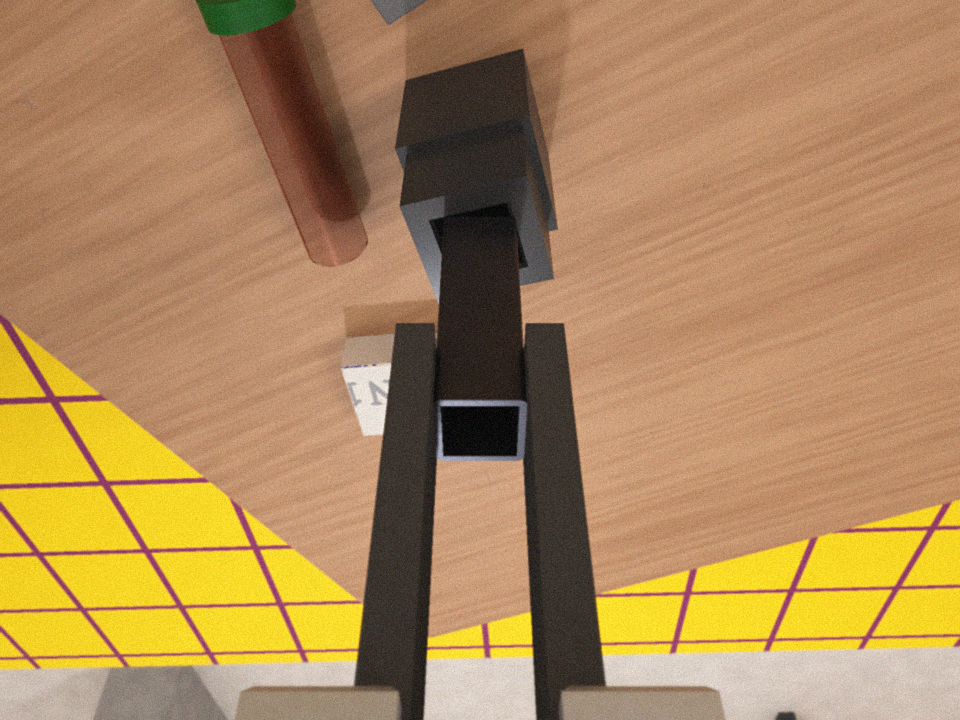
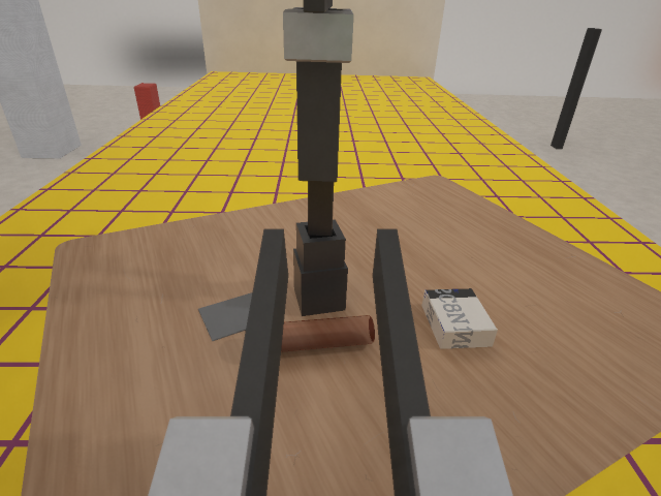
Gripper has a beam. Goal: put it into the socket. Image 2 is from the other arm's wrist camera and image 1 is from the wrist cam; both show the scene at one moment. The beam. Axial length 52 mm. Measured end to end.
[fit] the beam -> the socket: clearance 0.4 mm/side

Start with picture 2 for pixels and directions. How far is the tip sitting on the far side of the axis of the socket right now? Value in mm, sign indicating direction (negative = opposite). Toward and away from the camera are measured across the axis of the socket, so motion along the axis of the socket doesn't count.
0.0
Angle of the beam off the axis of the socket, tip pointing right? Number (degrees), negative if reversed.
0
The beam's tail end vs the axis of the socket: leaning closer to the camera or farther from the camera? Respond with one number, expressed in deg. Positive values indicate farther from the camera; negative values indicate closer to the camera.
0
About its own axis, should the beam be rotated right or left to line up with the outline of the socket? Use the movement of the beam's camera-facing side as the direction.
right
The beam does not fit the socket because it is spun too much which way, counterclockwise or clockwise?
clockwise
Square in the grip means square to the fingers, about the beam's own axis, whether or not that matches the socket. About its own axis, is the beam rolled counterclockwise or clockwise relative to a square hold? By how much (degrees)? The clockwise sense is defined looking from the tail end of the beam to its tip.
0°
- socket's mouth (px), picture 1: (479, 244)
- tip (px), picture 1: (479, 246)
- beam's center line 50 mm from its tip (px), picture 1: (479, 424)
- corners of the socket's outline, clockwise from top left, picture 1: (433, 222), (506, 205), (524, 264), (454, 280)
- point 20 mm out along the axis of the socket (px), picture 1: (479, 304)
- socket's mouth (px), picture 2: (320, 230)
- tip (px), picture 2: (320, 229)
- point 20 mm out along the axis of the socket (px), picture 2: (320, 202)
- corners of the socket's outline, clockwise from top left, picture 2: (305, 225), (329, 223), (335, 235), (310, 237)
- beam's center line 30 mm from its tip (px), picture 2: (321, 185)
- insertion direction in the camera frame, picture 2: [-0.03, 0.85, 0.52]
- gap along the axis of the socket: 0.7 mm
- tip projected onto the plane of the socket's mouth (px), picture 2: (320, 230)
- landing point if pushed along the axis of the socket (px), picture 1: (479, 244)
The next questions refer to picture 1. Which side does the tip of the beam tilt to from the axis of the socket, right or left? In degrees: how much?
0°
